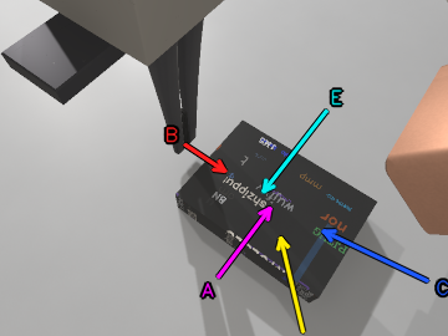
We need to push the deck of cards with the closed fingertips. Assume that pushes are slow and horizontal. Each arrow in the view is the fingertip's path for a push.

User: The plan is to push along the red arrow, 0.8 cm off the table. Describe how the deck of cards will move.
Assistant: It slides along with almost no turn.
